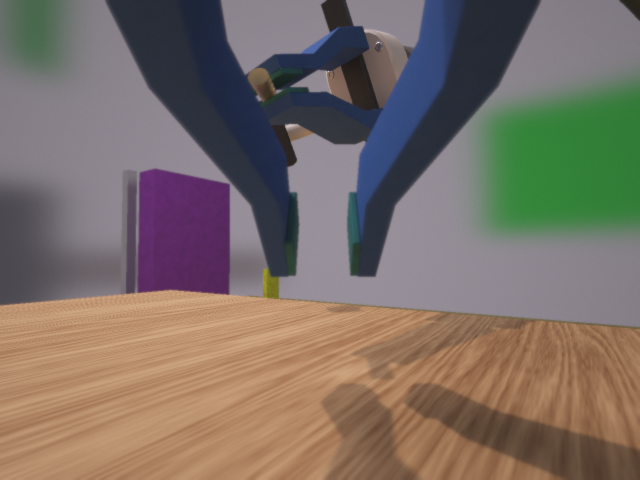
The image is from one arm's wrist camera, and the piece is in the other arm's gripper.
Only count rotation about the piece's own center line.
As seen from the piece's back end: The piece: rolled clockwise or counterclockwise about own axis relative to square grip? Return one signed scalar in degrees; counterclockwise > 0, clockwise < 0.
+3

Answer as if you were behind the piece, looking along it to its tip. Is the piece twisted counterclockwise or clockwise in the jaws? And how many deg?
Counterclockwise, 3 degrees

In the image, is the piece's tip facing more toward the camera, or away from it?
Toward
